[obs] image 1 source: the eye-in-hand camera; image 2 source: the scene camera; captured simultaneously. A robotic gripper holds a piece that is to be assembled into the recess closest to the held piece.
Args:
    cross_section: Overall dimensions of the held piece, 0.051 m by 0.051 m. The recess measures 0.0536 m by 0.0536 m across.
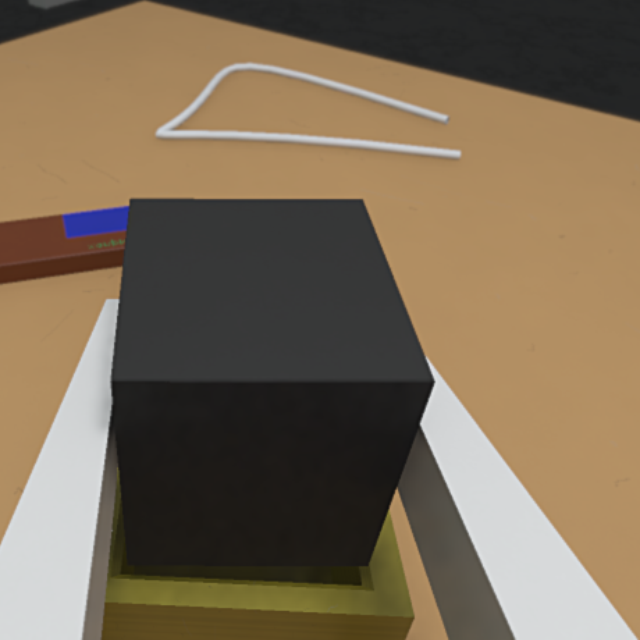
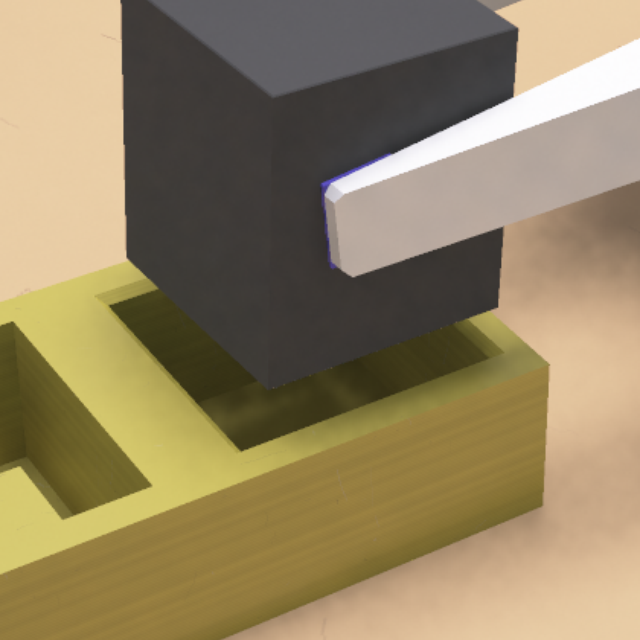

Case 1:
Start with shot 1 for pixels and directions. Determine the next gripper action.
Tilt the piece's tail end 3 degrees away from the viewer, pivoting on its bottom. Roll it 3 degrees clockwise, as seen from its tail end. Shift the piece 3 mm away from the viewer. Then push it straight in.
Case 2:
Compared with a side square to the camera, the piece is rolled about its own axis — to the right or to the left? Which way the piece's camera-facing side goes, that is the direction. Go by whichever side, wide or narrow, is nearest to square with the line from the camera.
Right
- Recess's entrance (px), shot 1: (237, 470)
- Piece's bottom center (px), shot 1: (239, 460)
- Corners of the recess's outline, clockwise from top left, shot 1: (142, 387), (329, 393), (363, 581), (119, 569)
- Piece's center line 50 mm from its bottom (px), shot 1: (253, 311)
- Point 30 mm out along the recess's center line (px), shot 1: (244, 389)
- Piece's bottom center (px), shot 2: (310, 283)
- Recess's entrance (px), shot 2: (296, 323)
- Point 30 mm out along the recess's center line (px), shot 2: (293, 191)
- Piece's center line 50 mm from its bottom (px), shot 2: (316, 50)
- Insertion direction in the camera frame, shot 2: [-0.03, 0.83, 0.55]
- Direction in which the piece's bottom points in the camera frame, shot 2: [-0.07, 0.85, 0.52]
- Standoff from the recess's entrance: 8 mm
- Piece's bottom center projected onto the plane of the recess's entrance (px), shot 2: (311, 319)
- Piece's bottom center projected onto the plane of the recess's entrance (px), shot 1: (237, 481)
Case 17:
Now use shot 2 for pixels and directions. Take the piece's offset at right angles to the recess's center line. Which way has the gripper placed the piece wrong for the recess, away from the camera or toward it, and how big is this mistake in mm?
Away from the camera, 1 mm.
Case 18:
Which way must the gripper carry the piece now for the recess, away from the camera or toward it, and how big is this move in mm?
Toward the camera, 1 mm.
